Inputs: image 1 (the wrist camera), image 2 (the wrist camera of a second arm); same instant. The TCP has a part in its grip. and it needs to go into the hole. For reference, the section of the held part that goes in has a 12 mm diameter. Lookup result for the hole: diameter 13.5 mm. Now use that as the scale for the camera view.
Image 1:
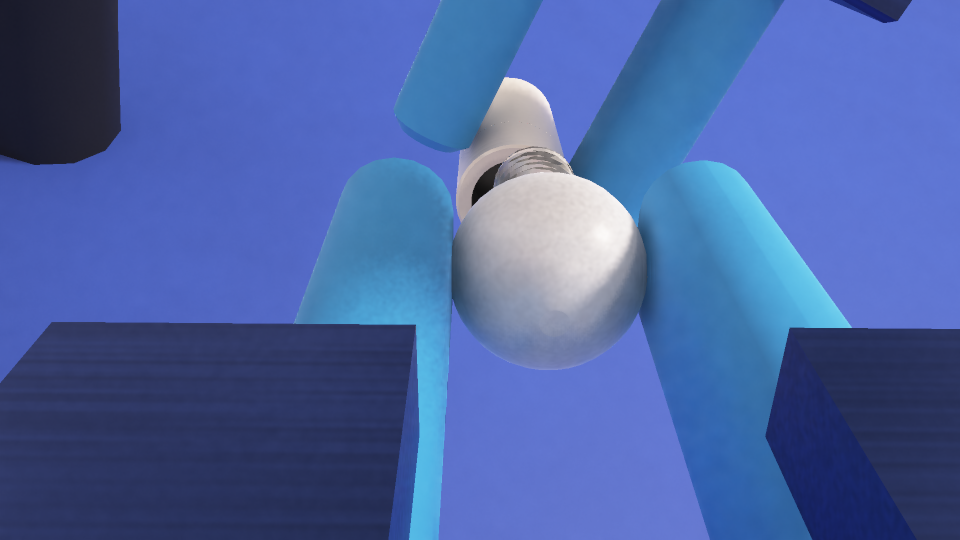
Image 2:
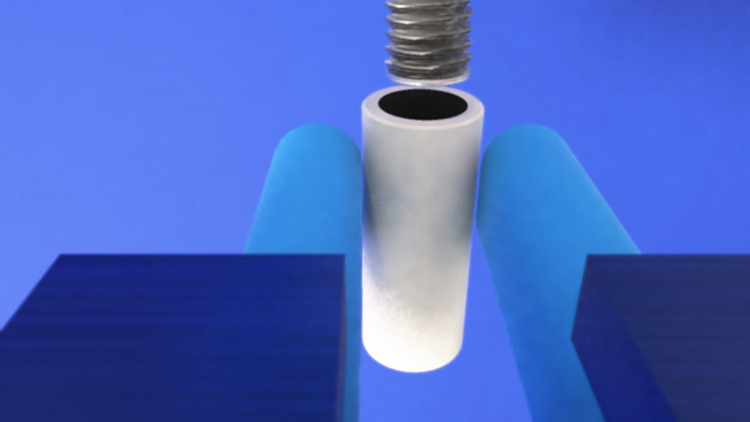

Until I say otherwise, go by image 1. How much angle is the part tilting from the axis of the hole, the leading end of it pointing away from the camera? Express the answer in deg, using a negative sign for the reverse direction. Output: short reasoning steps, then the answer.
If it were straight, the part would be seen about 20° from end-on
It's seen about 23° from end-on
Its back end leans 23 - 20 = 3° further from the camera, so its leading end points nearer to the camera
Answer: -3

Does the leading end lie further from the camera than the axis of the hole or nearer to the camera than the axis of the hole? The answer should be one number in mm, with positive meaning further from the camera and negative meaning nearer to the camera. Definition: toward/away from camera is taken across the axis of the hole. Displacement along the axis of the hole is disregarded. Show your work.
Image 1: leading end at x=534, y=183, hole at x=514, y=202
Image 2: leading end at x=427, y=76, hole at x=422, y=103
Let g be the gap along the axis, d the offset away from image 1's camera, and s the offset to the right in image 1
s ≈ 3.2 mm
In image 1 it looks -2.4 mm out along the axis: 0.36 g + 0.93 d - 0.03 s = -2.4
In image 2 it looks 3.7 mm out along the axis: 0.94 g + 0.27 d - 0.22 s = 3.7
Solving: g = 6.1 mm, d = -4.8 mm
Answer: -4.8
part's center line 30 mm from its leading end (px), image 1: x=549, y=287
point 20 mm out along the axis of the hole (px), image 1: x=520, y=256
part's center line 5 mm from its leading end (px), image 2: x=428, y=39
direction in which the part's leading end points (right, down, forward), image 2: [0.02, 0.89, 0.45]
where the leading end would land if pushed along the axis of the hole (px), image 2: x=425, y=118
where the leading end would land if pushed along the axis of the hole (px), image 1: x=532, y=170
